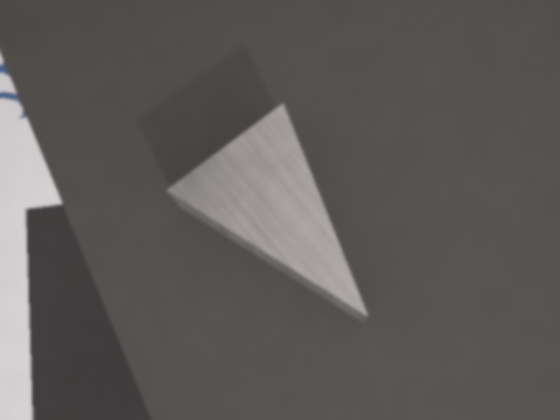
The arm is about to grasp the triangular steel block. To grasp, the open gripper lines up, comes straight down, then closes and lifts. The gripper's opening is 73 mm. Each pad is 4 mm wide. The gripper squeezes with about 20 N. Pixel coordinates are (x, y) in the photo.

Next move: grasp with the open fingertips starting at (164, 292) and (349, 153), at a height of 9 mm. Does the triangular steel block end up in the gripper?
Yes.
